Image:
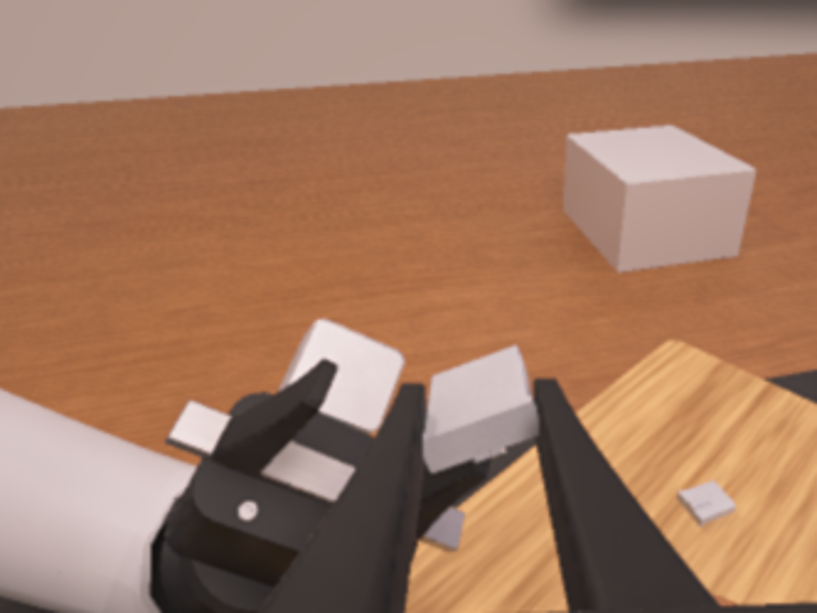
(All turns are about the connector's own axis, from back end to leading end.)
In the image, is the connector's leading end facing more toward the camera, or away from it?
away
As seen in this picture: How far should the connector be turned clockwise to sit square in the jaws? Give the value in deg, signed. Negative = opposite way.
20
